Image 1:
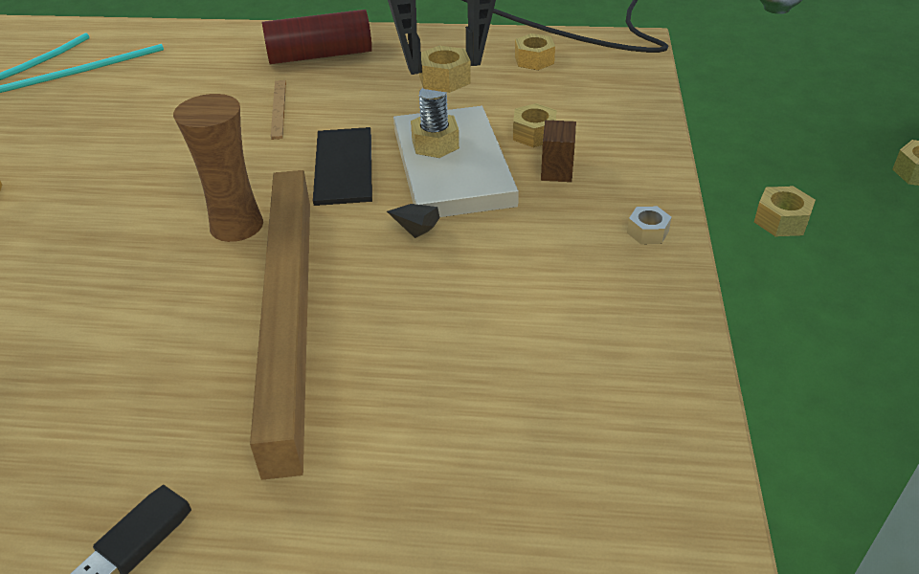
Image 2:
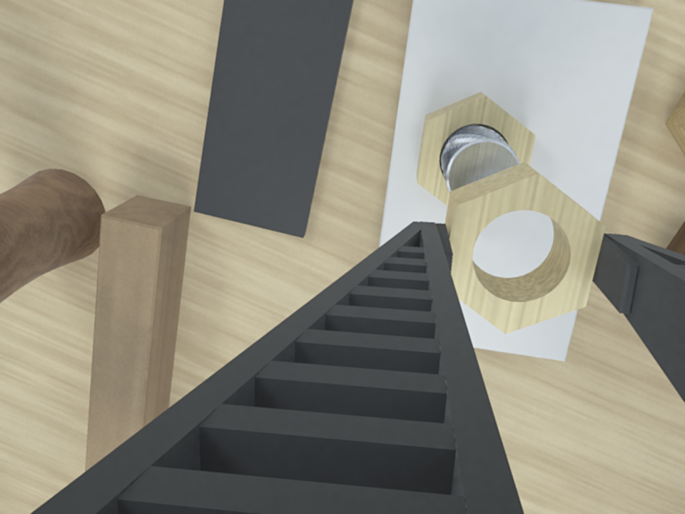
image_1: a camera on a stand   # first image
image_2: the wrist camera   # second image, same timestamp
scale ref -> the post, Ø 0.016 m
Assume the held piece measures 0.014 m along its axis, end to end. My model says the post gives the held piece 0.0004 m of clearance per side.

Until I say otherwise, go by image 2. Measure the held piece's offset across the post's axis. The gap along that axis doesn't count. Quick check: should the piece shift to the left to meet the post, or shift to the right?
It should shift to the left.

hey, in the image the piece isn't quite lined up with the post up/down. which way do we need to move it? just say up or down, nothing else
up
